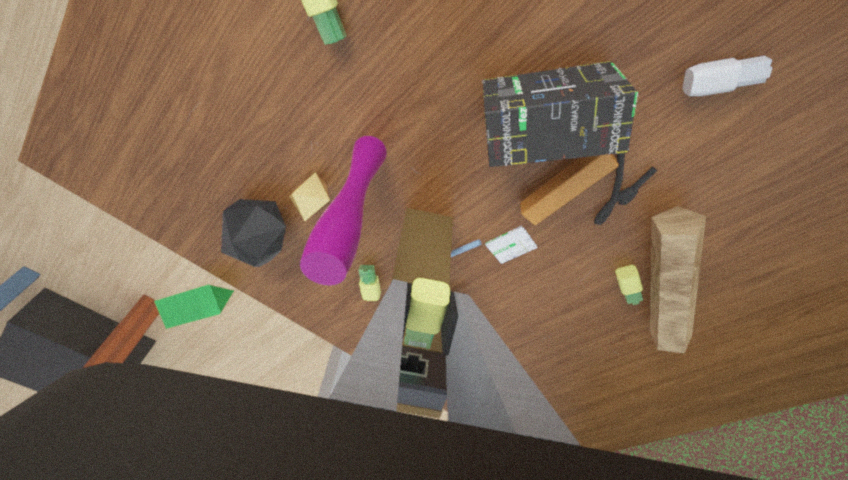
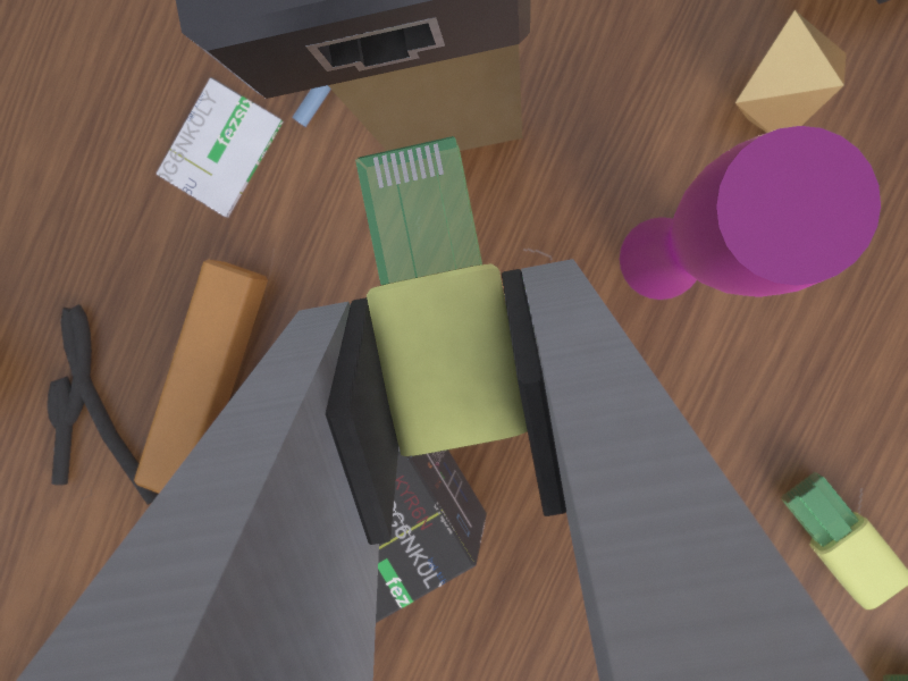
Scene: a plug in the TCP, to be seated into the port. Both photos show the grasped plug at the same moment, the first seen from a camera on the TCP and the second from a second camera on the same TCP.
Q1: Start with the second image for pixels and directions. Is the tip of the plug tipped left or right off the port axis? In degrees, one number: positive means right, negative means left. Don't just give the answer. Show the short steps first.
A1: Tip at (408, 152)
30 mm back along its center line: (459, 403)
If it were straight, that would be at (454, 404)
The difference has a component of 4.4 px right
At about 8.5 px/mm, that's 4.4 / 8.5 = 0.5 mm
Its tail end leans asin(0.5 / 30) = 1° that way, so its tip points left
Final answer: -1

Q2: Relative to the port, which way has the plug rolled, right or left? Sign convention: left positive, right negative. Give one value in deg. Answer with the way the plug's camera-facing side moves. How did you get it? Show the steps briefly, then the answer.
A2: Across its tip, its midline runs from (360, 162) to (456, 141)
Matched to the port, that would run from (360, 163) to (456, 141)
So it's rolled about 1° right
Final answer: -1

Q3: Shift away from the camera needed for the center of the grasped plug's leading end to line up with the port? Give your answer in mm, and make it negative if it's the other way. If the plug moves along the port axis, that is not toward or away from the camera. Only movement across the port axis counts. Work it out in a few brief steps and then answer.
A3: The second image: tip at (408, 152), port at (378, 45)
The first image: tip at (417, 340), port at (412, 365)
Let g be the gap along the axis, d the offset away from the second image's camera, and s the offset to the right in the second image
s ≈ 1.2 mm
In the second image it looks 12.0 mm out along the axis: 0.94 g + 0.33 d = 12.0
In the first image it looks 11.0 mm out along the axis: 0.53 g + 0.85 d - 0.04 s = 11.0
Solving: g = 10.5 mm, d = 6.4 mm
Final answer: -6.4
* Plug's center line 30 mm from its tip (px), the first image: (429, 298)
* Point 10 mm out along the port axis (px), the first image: (416, 353)
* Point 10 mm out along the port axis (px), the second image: (395, 136)
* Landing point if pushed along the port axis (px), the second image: (392, 63)
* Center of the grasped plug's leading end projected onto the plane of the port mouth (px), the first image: (413, 353)
